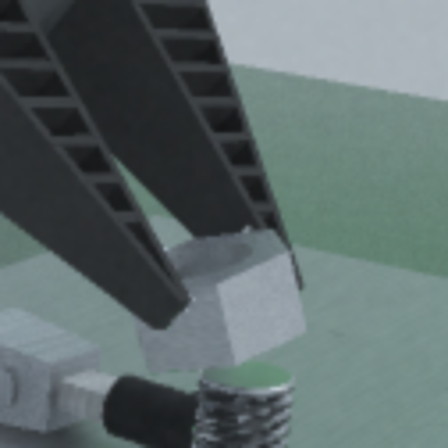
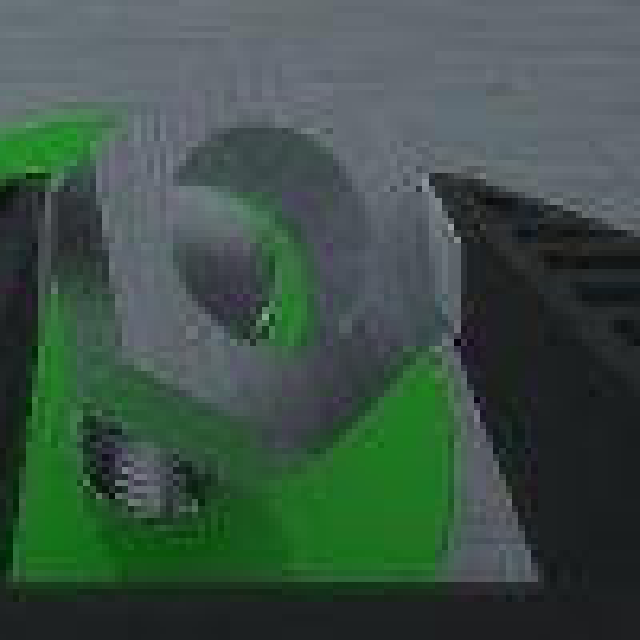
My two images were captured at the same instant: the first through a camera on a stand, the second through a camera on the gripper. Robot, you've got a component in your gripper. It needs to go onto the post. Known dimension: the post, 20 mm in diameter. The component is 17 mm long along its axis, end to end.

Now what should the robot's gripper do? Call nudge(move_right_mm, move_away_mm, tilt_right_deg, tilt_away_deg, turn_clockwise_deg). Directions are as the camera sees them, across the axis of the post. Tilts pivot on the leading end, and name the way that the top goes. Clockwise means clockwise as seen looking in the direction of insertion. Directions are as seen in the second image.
nudge(-2.6, 5.4, -14, 11, 0)
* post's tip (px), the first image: (246, 373)
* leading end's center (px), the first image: (222, 340)
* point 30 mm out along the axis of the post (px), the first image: (260, 228)
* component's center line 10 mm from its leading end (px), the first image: (211, 294)
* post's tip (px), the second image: (191, 263)
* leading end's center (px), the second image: (211, 285)
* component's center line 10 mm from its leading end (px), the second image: (246, 255)
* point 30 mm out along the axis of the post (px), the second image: (234, 83)
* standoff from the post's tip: 5.8 mm
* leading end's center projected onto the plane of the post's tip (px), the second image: (203, 316)
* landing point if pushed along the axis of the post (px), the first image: (219, 368)
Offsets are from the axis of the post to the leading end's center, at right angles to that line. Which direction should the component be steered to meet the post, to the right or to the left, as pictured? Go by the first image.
It should be steered to the right.
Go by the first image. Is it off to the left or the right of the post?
left
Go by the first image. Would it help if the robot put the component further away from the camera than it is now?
No
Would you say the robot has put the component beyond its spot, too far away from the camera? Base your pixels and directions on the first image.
Yes
